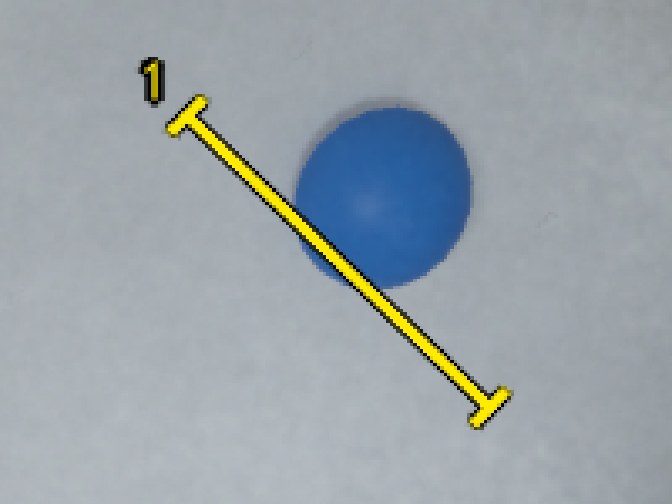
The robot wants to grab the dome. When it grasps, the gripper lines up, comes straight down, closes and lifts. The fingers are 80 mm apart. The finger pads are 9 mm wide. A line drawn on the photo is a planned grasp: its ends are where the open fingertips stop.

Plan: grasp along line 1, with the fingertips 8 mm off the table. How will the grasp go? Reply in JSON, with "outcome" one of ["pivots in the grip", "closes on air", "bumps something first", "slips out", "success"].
{"outcome": "slips out"}
